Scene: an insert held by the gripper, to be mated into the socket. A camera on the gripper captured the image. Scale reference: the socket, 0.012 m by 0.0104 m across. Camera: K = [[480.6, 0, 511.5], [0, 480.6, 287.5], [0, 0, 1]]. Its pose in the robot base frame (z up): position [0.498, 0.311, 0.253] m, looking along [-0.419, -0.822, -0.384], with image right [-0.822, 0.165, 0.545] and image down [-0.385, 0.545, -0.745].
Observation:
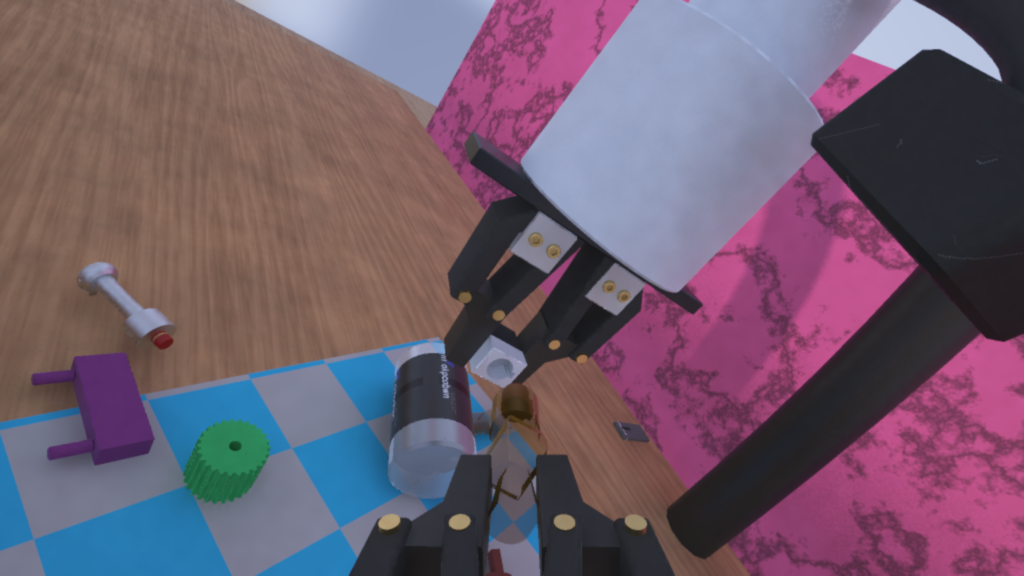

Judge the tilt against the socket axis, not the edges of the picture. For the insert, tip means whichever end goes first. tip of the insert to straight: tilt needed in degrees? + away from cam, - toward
-18°
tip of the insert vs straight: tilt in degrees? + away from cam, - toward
+18°
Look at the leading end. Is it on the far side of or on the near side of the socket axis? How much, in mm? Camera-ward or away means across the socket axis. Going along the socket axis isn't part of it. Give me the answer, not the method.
far side, 4.4 mm
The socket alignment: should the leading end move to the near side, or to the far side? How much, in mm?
near side, 4.4 mm
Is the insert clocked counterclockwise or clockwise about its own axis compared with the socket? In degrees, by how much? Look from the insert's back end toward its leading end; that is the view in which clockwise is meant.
counterclockwise, 8°
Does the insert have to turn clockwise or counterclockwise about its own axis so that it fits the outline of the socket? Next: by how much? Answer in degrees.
clockwise, 8°
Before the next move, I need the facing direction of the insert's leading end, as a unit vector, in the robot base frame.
[-0.32, -0.93, -0.17]
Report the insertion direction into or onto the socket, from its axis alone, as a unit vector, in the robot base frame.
[0.00, -1.00, -0.07]
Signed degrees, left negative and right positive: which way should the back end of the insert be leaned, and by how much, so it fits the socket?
+9°
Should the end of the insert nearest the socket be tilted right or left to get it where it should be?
left
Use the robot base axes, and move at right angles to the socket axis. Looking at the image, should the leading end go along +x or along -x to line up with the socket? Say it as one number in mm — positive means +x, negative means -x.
5.1
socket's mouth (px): (499, 369)
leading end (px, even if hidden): (515, 394)
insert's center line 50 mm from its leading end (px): (513, 481)
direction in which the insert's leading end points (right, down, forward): [0.02, -0.26, 0.97]
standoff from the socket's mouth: 11.1 mm
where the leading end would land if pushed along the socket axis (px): (509, 375)
